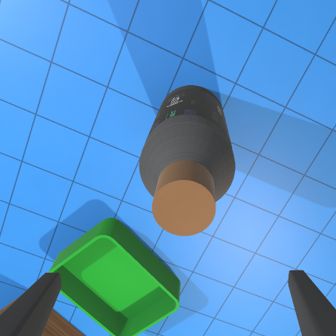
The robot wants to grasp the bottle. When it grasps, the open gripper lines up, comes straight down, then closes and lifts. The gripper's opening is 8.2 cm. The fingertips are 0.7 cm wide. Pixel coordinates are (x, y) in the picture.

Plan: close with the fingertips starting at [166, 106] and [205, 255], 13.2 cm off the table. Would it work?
Yes.
